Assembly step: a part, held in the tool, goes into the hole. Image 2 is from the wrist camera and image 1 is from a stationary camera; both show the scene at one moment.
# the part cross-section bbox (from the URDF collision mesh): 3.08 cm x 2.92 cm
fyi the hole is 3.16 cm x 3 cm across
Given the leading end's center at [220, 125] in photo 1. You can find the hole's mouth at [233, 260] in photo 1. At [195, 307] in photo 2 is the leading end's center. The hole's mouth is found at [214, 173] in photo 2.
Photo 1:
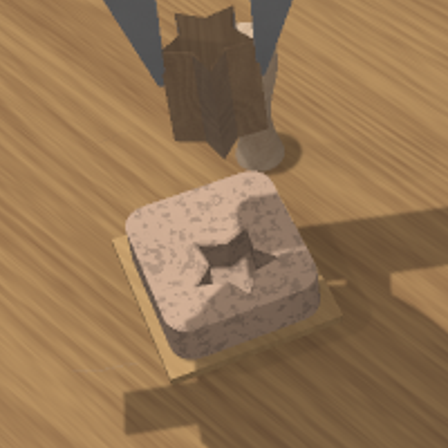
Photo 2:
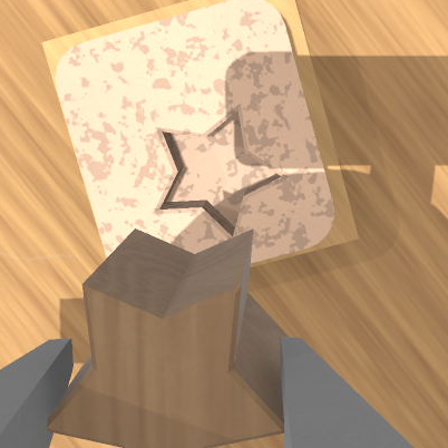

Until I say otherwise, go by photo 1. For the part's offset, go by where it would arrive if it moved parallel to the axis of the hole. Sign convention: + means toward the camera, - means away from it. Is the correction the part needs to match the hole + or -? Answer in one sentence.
The correction is -.

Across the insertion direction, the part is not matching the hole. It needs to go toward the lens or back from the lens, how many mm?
Back from the lens, 12.5 mm.

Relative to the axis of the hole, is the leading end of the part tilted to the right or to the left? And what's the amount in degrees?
0.0°

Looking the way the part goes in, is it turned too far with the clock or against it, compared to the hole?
With it

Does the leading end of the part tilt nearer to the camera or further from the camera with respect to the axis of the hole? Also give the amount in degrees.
0.0°

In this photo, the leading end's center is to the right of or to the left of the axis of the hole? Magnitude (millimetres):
right, 2.8 mm

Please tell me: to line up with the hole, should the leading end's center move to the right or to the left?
left
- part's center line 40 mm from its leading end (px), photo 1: [206, 37]
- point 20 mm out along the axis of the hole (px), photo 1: [228, 224]
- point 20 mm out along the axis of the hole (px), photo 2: [207, 183]
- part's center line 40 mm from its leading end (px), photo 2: [163, 389]
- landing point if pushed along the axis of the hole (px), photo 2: [228, 223]
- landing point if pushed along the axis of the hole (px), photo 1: [245, 285]
